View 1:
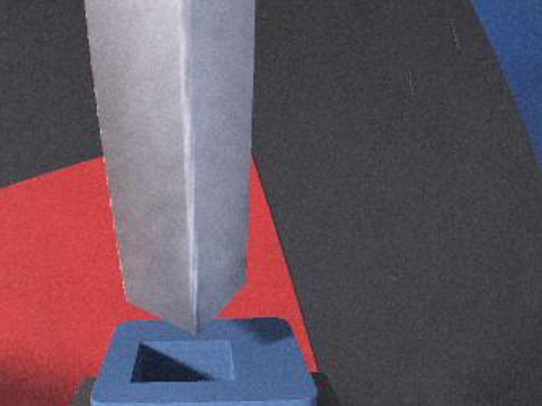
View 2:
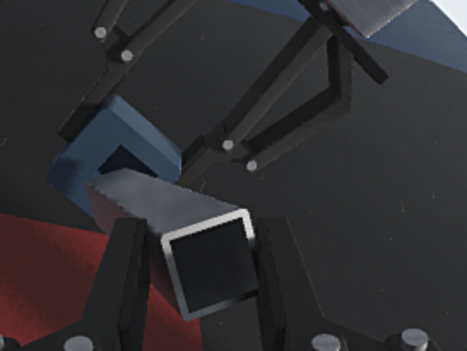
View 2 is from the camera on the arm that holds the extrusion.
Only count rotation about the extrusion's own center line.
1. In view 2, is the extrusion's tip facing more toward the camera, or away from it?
away

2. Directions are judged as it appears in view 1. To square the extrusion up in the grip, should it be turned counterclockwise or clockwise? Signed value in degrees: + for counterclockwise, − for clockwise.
-14.3
